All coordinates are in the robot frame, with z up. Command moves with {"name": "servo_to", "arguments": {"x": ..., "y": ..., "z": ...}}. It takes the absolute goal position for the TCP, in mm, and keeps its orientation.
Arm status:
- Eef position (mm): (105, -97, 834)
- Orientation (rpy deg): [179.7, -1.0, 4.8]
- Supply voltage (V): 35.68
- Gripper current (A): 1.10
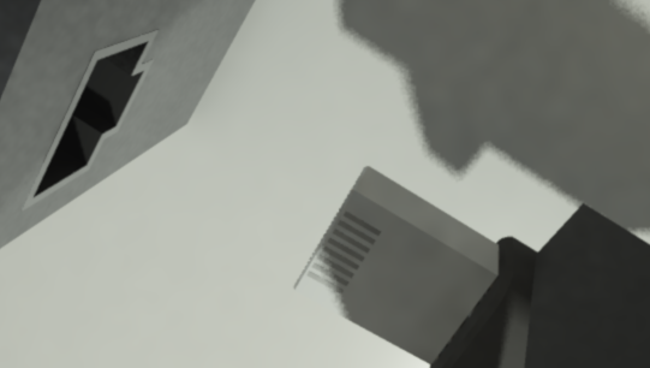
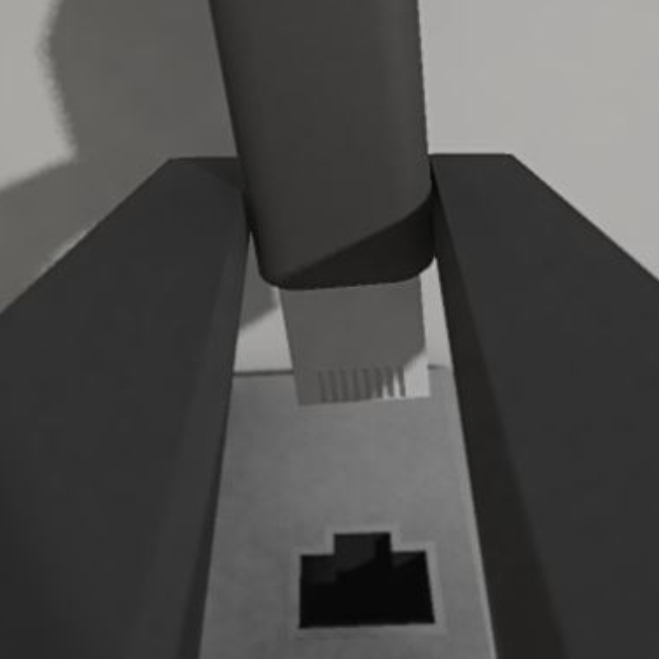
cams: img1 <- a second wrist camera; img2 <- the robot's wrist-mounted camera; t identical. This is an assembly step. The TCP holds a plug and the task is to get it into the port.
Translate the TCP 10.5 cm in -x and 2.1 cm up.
{"name": "servo_to", "arguments": {"x": 0, "y": -97, "z": 855}}
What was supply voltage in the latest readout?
35.68 V
